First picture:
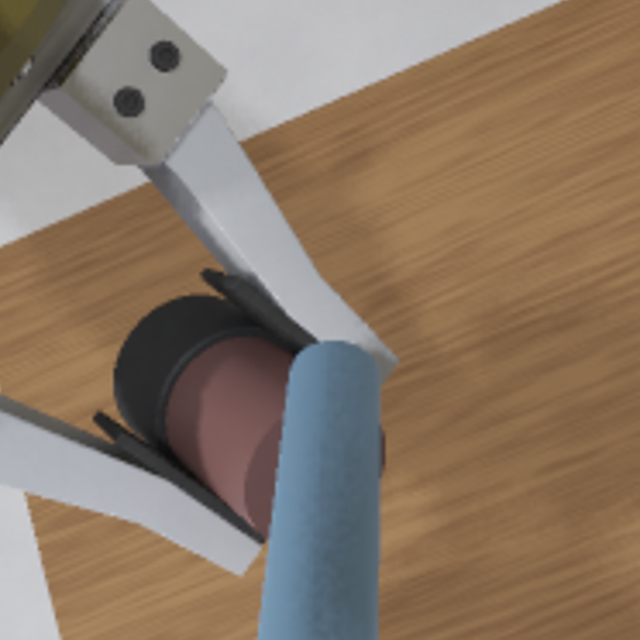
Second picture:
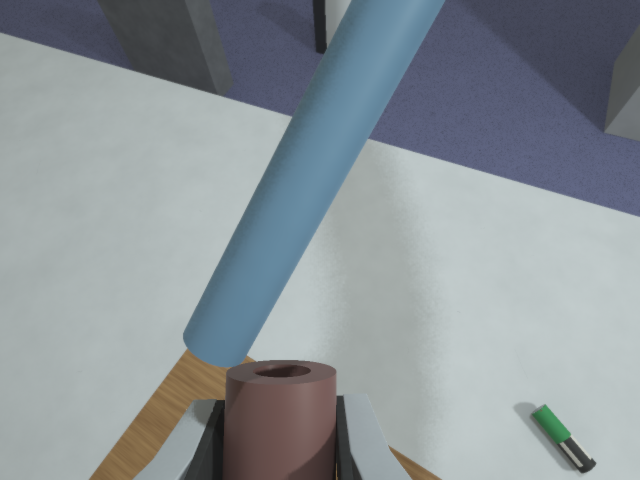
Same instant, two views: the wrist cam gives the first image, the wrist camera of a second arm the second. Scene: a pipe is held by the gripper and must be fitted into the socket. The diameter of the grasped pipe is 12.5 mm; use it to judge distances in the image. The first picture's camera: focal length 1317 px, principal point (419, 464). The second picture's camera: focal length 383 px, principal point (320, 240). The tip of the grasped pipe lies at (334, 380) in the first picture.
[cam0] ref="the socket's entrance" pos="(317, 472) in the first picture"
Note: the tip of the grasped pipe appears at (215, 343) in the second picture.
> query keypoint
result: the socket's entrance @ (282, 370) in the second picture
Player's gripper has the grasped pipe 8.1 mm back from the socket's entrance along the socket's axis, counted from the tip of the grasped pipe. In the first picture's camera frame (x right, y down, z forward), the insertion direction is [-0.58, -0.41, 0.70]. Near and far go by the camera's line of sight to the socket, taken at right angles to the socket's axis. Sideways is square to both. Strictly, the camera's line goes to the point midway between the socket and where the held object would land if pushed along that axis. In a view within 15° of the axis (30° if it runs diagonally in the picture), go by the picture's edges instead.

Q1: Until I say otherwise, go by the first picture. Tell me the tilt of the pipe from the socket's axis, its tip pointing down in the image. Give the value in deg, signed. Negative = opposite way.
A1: -27
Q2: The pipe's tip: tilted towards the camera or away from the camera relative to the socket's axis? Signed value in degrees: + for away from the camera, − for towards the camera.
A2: 22
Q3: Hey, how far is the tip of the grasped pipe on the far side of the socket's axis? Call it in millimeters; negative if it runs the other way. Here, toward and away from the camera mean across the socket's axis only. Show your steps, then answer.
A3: The first picture: tip at (334, 380), socket at (317, 472)
The second picture: tip at (215, 343), socket at (282, 370)
Let g be the gap along the axis, d the offset away from the first picture's camera, and s the offset downward in the first picture
s ≈ -12.1 mm
In the first picture it looks -5.9 mm out along the axis: 0.67 g + 0.74 d + 0.03 s = -5.9
In the second picture it looks 4.9 mm out along the axis: 0.98 g + 0.21 d - 0.01 s = 4.9
Solving: g = 8.0 mm, d = -14.8 mm
So: -14.8
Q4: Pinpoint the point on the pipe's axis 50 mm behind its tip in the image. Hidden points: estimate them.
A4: (319, 622)
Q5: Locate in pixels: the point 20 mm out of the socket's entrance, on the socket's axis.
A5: (393, 532)
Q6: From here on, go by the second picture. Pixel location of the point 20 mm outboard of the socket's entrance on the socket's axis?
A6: (283, 281)
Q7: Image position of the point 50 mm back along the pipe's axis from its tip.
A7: (345, 99)
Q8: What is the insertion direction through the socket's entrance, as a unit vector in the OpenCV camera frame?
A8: [-0.01, 0.99, -0.11]
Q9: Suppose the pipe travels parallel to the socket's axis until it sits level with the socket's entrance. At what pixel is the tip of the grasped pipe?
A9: (213, 387)
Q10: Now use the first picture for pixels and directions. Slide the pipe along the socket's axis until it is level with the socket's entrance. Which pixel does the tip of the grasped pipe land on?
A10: (304, 359)
